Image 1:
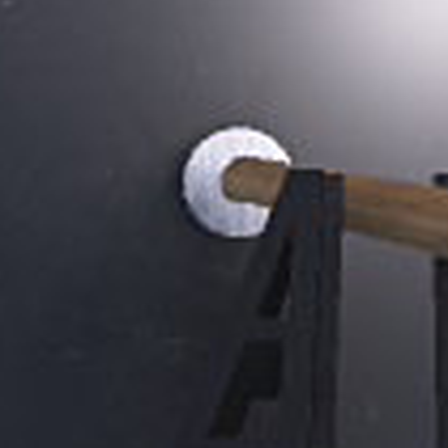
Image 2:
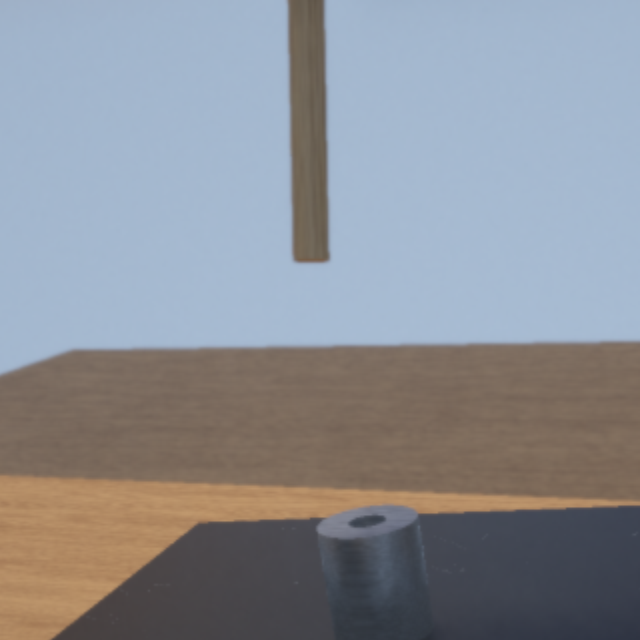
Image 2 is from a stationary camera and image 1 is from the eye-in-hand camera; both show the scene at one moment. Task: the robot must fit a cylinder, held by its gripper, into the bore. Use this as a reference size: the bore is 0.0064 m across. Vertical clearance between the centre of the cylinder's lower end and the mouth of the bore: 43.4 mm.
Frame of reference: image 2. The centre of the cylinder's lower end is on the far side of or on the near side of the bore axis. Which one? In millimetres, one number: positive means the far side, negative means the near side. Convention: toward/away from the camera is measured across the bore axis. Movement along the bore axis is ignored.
3
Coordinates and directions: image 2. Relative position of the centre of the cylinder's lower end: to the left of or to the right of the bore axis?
left
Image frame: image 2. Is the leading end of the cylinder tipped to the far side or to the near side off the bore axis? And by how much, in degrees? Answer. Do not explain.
14° to the near side
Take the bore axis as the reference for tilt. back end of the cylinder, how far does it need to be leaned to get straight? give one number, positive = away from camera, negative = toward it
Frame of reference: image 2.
-14°
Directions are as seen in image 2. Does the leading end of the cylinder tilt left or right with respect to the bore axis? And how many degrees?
8° left
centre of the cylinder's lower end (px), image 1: (244, 178)
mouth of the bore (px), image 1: (239, 182)
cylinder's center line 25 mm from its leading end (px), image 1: (307, 192)
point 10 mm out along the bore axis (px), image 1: (238, 187)
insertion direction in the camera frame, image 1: [0.03, 0.09, 1.00]
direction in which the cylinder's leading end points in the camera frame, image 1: [-0.25, 0.08, 0.96]
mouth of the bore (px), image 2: (367, 521)
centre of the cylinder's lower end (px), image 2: (311, 260)
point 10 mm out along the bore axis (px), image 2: (358, 463)
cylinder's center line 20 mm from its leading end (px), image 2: (308, 132)
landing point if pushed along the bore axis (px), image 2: (352, 519)
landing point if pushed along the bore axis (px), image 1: (246, 161)
